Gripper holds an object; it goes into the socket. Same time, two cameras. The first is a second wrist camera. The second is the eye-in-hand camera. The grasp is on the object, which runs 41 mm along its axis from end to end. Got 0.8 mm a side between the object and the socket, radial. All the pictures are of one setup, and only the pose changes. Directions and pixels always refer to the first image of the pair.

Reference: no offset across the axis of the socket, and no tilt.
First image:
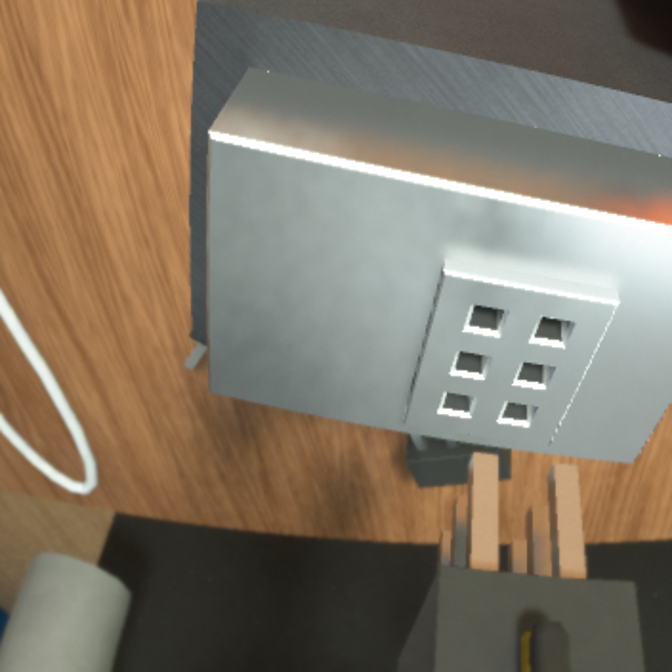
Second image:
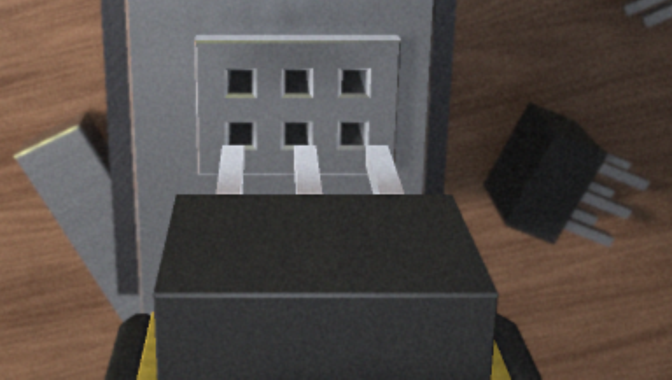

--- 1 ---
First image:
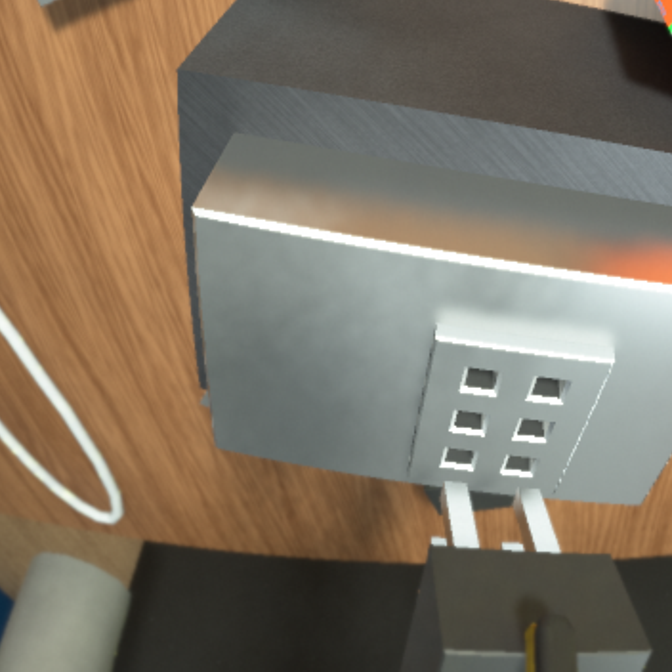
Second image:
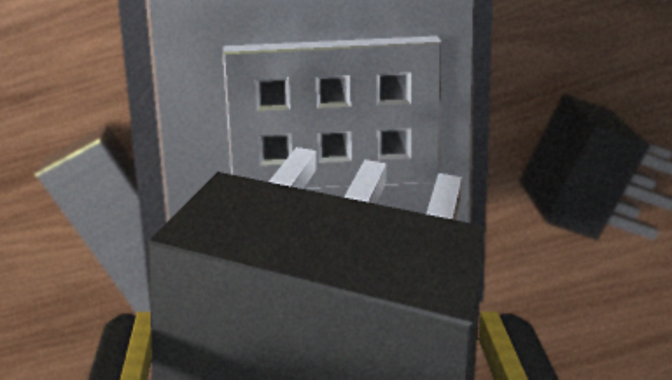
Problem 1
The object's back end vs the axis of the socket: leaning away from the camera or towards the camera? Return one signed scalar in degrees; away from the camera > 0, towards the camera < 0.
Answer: -20
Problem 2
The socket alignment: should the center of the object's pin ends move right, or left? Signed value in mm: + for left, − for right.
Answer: -4.3
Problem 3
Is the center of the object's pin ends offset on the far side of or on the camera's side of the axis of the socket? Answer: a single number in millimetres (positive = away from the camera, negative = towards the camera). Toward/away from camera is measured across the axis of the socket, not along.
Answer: 3.5
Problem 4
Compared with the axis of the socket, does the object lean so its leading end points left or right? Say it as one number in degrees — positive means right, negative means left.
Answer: -9
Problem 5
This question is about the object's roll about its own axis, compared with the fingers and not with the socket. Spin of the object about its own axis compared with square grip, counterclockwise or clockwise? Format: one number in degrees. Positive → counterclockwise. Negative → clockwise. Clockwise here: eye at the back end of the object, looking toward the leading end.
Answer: -1
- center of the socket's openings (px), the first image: (501, 427)
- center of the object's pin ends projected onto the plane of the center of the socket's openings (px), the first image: (478, 437)
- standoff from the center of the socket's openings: 24.0 mm
